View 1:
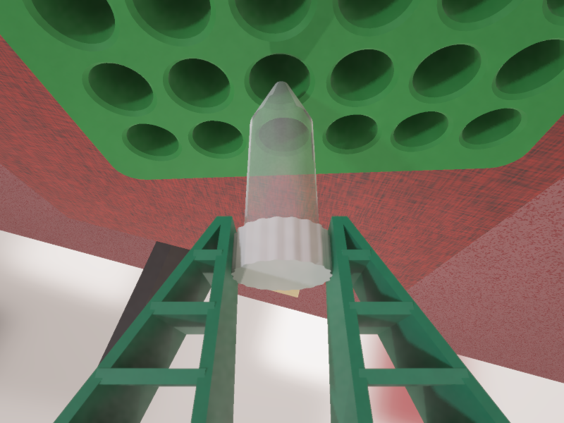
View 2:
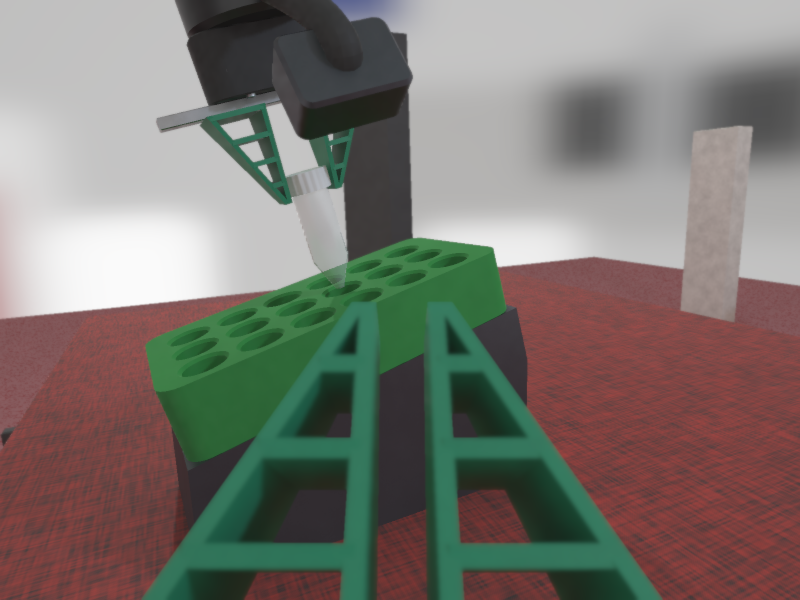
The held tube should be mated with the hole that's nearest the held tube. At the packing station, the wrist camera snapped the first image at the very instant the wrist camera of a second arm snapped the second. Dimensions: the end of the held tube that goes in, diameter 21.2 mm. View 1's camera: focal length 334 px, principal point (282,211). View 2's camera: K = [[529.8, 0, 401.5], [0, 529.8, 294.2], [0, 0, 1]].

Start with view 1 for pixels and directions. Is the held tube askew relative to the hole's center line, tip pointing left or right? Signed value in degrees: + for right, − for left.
0
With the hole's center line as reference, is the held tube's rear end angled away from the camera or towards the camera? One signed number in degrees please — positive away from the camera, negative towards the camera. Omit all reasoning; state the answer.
0
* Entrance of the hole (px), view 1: (279,84)
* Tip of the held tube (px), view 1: (281,87)
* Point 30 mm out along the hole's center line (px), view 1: (279,149)
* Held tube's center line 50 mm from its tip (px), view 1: (281,206)
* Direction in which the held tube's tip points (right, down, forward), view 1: [0.00, -0.88, 0.48]
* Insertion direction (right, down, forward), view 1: [0.00, -0.88, 0.47]
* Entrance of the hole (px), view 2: (341,288)
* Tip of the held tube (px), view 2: (340,287)
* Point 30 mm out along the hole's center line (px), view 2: (327,242)
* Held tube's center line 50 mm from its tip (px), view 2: (314,207)
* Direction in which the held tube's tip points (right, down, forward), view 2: [0.26, 0.91, 0.31]
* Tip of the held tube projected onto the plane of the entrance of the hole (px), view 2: (340,289)
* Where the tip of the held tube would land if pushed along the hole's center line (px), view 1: (281,84)
